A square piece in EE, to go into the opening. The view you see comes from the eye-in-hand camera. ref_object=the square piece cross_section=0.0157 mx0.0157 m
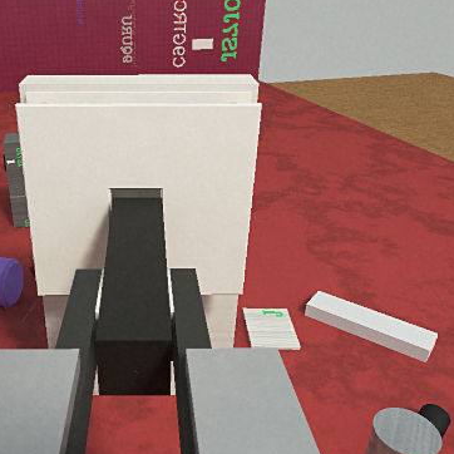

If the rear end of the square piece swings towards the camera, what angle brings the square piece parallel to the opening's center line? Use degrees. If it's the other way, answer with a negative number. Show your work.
Tip at x=137, y=219
50 mm back along its center line: x=135, y=315
If it were straight, that would be at x=135, y=310
The difference has a component of 5.3 px farther from the camera
At about 3.37 px/mm, that's 5.3 / 3.37 = 1.6 mm
Its rear end leans asin(1.6 / 50) = 2° that way, so its tip points closer to the camera
Answer: +2
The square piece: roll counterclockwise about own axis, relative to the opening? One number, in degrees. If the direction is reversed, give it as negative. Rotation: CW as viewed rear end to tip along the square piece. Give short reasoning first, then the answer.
Across its tip, its midline runs from x=113, y=219 to x=161, y=219
Matched to the opening, that would run from x=113, y=219 to x=161, y=219
So it's rolled about 0°
Answer: 0
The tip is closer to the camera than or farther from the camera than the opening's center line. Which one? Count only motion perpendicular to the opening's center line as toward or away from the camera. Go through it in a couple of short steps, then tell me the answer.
Tip at x=137, y=219, opening at x=135, y=213
Gap along the axis ≈ 1.4 mm
Pushed straight in, it lands at x=137, y=217
Its miss has a component of 4.4 px farther from the camera
Scale that way ≈ 2.76 px/mm
Offset = 4.4 / 2.76 = 1.6 mm
Answer: farther
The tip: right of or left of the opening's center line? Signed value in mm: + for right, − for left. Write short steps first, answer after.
Tip at x=137, y=219, opening at x=135, y=213
Gap along the axis ≈ 1.4 mm
Pushed straight in, it lands at x=137, y=217
Its miss has a component of 2.2 px right
Scale that way ≈ 3.06 px/mm
Offset = 2.2 / 3.06 = 0.7 mm
Answer: +0.7
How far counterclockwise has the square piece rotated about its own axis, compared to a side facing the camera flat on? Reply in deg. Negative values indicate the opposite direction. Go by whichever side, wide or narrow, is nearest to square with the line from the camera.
+2
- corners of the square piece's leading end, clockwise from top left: x=112, y=197, x=162, y=197, x=161, y=240, x=114, y=240
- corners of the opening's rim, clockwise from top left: x=110, y=190, x=160, y=190, x=159, y=234, x=111, y=235
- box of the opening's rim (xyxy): [110, 190, 160, 235]
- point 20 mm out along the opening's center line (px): x=134, y=242
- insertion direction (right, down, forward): [-0.01, -0.47, 0.88]
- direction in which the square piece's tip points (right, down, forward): [0.00, -0.49, 0.87]
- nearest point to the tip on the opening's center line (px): x=135, y=215
